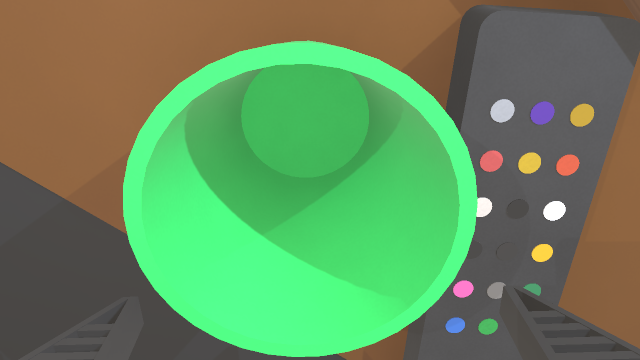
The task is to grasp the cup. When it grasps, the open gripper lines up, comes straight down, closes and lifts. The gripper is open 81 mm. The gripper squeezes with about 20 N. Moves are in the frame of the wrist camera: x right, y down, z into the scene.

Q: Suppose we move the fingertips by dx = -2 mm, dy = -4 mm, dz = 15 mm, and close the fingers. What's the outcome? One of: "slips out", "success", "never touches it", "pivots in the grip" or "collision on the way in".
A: slips out

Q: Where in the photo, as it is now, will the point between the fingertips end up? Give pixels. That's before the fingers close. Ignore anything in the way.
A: (313, 274)

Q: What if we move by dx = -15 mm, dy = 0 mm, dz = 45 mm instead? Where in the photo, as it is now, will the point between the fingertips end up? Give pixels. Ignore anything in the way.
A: (274, 268)

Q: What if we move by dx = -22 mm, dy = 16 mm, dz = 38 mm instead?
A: (249, 327)
